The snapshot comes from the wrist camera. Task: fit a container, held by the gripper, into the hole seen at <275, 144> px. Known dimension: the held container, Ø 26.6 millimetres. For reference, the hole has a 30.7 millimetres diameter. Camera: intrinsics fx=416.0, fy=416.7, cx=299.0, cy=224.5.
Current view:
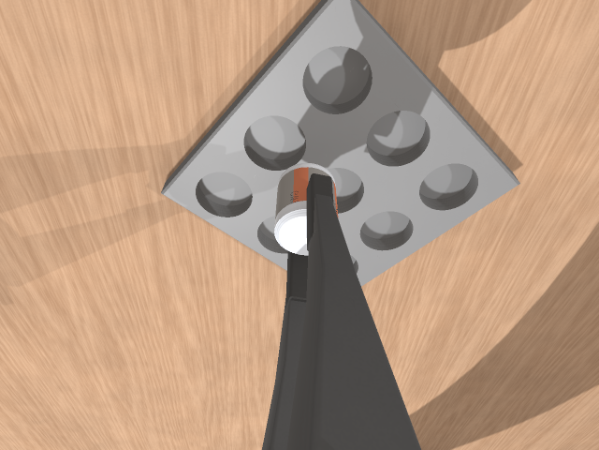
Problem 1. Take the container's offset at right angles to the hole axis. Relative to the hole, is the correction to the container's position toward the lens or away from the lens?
Toward the lens
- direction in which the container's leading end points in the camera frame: [0.01, -0.69, 0.72]
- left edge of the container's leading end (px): (282, 183)
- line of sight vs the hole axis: 30°
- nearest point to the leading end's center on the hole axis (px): (272, 168)

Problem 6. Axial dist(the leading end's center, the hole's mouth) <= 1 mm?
no
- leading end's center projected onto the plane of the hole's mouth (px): (306, 159)
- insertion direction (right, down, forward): [0.00, -0.66, 0.75]
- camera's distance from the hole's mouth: 20.9 cm

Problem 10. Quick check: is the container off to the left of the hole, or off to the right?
It's off to the right.

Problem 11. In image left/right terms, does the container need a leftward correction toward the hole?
Yes
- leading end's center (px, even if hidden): (306, 183)
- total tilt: 3°
